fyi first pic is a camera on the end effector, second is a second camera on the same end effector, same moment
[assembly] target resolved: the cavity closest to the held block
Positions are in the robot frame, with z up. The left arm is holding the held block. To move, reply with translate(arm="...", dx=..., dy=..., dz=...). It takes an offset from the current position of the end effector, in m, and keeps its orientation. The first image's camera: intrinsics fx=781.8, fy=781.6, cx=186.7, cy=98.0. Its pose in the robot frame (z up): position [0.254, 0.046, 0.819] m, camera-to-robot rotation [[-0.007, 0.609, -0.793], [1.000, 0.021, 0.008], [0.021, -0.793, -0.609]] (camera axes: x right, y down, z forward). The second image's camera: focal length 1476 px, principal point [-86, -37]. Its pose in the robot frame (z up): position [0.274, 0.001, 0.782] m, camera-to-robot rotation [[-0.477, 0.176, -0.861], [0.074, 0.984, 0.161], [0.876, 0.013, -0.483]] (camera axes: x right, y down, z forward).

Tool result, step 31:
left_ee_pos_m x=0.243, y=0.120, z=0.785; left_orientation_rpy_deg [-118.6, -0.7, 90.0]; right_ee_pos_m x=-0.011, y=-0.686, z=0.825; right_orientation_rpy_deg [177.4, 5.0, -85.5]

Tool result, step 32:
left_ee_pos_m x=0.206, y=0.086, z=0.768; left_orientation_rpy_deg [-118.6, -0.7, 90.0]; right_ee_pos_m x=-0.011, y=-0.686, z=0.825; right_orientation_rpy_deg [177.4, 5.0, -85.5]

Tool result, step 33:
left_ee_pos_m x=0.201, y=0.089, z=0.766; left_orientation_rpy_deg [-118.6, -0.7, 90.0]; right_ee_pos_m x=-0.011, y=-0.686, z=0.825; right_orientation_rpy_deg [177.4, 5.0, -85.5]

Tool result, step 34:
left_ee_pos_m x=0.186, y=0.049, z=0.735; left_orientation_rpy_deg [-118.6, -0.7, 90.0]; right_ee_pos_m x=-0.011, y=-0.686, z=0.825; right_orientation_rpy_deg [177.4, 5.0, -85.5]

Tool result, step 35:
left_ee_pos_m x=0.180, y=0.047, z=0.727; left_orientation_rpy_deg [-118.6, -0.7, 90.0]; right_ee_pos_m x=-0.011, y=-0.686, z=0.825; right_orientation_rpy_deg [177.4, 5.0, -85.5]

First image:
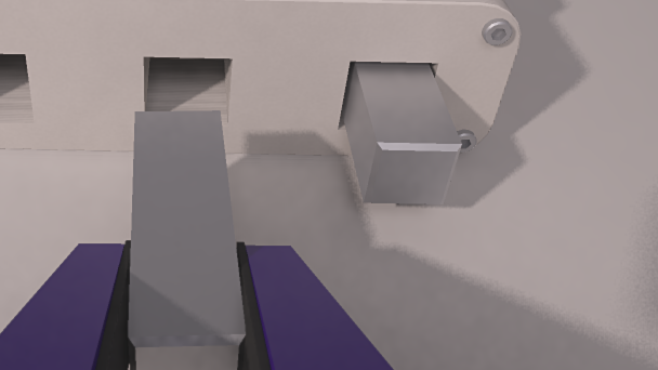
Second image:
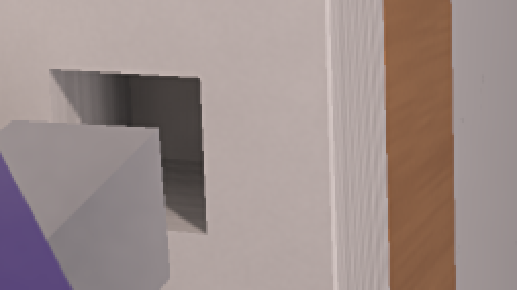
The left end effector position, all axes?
x=0.180, y=0.047, z=0.727
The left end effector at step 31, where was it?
x=0.243, y=0.120, z=0.785
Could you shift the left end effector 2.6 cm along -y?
translate(arm="left", dx=0.000, dy=-0.026, dz=0.000)
